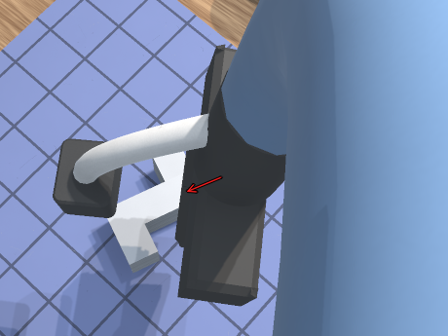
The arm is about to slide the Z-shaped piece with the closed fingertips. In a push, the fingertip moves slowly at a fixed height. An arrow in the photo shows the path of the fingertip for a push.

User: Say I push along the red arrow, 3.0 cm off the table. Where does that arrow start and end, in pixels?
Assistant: From [220, 177] to [187, 191]

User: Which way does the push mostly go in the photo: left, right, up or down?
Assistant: left

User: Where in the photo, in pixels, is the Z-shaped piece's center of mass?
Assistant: [155, 208]

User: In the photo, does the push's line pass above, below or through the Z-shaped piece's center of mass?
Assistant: Through it

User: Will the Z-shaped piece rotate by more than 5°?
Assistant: No.
